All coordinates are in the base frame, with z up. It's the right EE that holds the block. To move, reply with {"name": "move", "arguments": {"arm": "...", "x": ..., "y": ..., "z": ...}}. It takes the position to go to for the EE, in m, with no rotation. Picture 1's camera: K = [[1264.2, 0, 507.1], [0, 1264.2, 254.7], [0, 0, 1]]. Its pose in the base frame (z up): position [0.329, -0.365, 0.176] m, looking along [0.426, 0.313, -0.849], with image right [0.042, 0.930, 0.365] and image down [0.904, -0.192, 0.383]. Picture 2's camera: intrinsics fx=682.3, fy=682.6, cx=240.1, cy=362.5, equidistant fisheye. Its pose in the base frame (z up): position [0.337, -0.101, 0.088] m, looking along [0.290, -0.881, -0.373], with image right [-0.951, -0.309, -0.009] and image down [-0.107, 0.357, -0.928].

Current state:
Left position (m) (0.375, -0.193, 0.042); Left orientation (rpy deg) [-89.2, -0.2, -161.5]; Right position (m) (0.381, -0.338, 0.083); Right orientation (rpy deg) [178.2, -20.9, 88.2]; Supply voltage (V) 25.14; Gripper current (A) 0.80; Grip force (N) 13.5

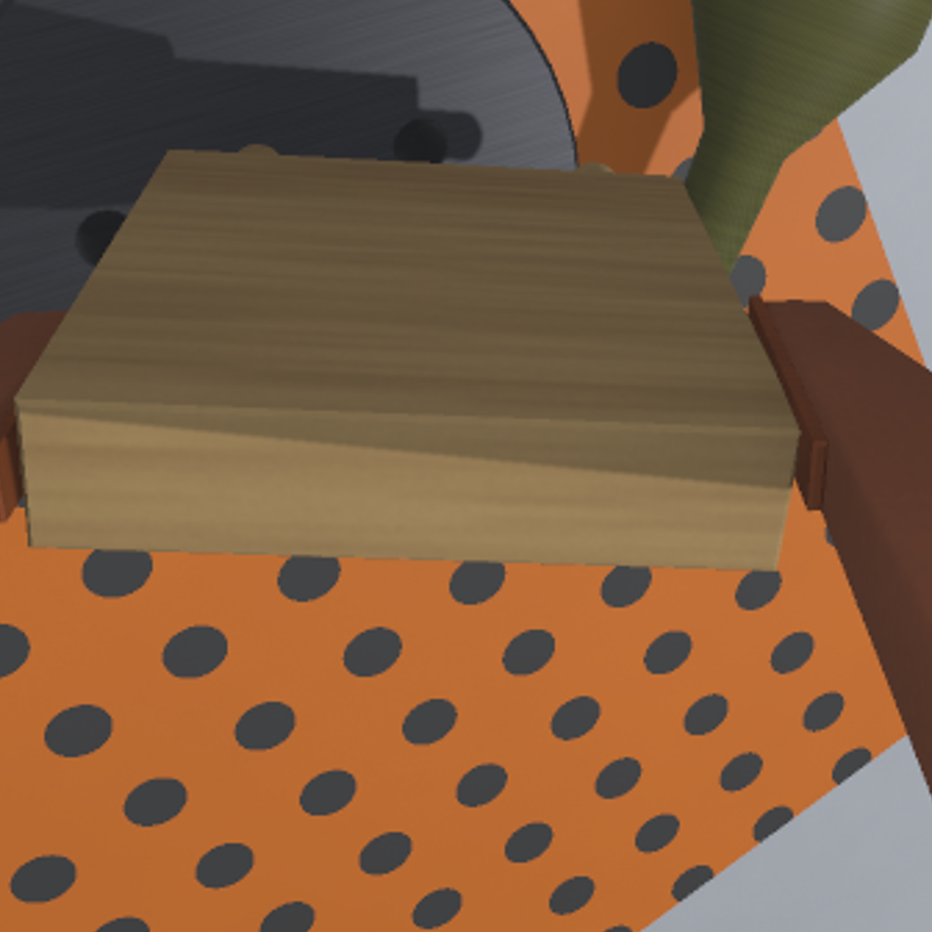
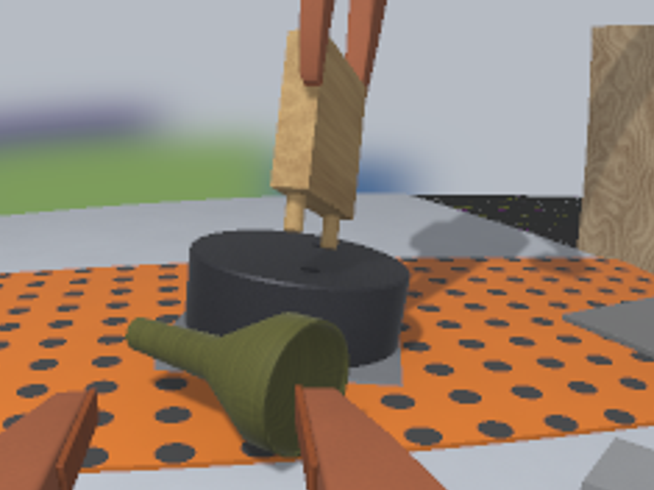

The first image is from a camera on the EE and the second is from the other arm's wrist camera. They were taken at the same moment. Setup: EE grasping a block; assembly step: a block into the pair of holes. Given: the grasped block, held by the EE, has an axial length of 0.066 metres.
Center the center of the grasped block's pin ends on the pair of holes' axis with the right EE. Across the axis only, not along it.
{"name": "move", "arguments": {"arm": "right", "x": 0.382, "y": -0.355, "z": 0.083}}
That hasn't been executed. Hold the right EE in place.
{"name": "move", "arguments": {"arm": "right", "x": 0.381, "y": -0.338, "z": 0.083}}
